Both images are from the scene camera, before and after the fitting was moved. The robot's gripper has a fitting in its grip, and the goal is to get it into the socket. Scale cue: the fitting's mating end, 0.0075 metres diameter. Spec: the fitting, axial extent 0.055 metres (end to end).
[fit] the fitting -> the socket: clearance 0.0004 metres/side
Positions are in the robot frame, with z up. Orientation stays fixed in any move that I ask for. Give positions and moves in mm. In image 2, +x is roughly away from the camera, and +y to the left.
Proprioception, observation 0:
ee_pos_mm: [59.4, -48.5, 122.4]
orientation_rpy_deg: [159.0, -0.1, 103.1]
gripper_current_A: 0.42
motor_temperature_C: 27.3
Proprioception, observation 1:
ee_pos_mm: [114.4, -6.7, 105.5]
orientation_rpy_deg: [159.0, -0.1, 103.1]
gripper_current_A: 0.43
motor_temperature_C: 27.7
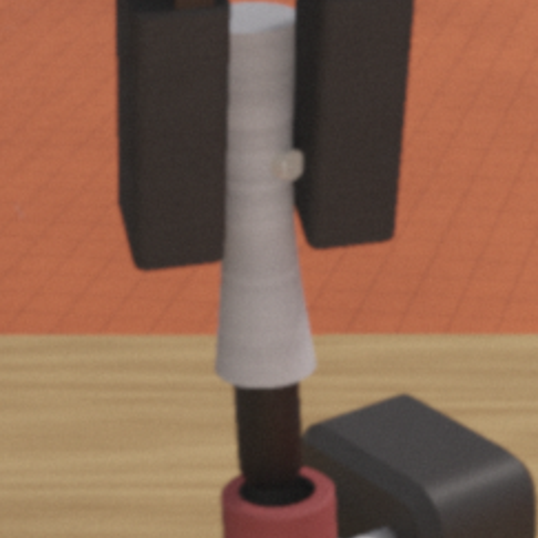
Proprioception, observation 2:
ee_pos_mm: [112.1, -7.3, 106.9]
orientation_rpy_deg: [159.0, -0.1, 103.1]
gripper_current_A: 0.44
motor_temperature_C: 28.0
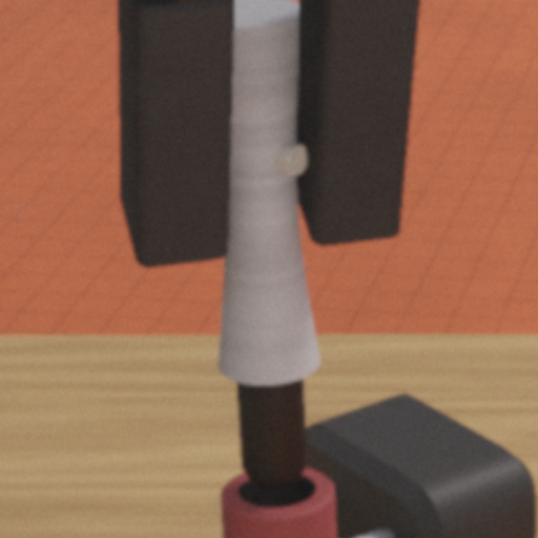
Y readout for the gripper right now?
-7.3
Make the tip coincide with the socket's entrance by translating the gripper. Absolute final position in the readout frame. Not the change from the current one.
[111.9, -7.5, 105.4]
